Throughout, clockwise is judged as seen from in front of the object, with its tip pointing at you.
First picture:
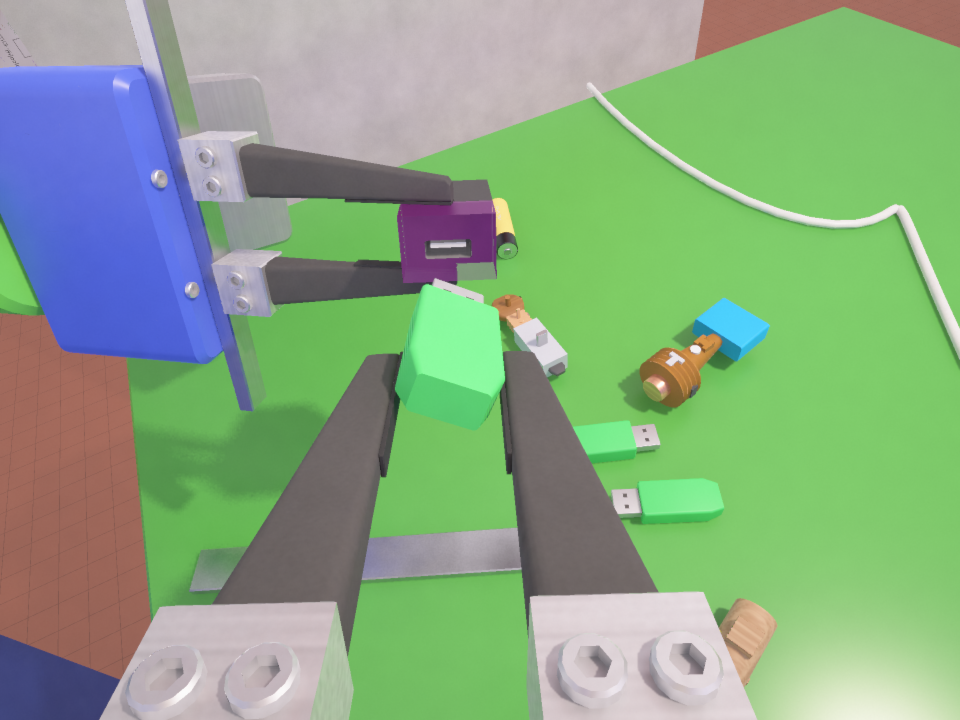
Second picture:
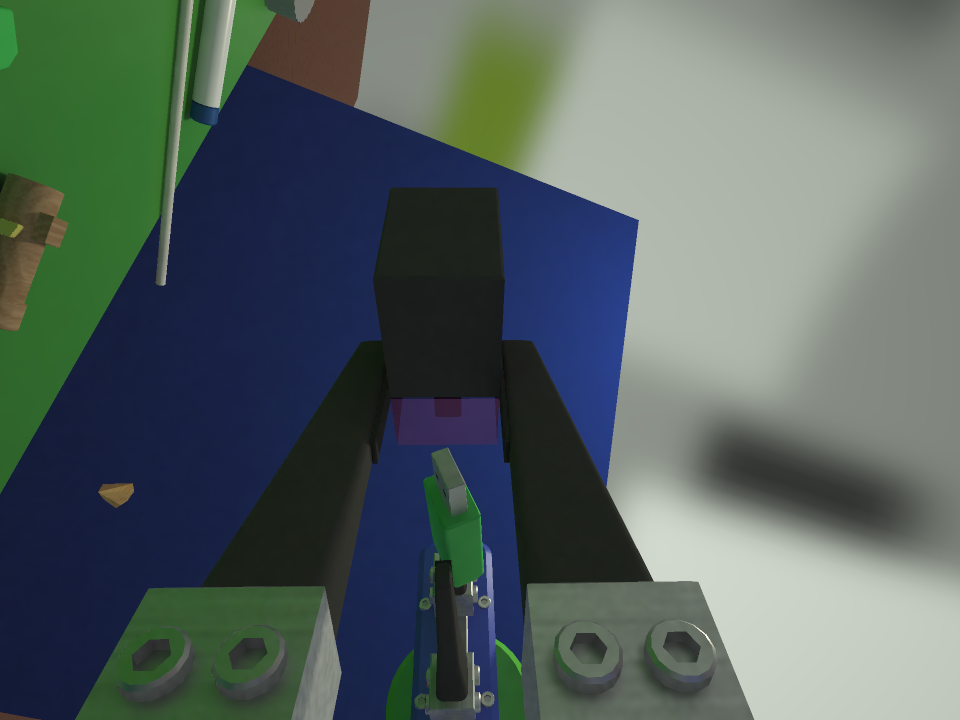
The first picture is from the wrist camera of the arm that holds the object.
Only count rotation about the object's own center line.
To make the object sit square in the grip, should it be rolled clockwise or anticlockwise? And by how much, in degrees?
Clockwise, 21 degrees

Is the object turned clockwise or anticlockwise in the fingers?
Anticlockwise
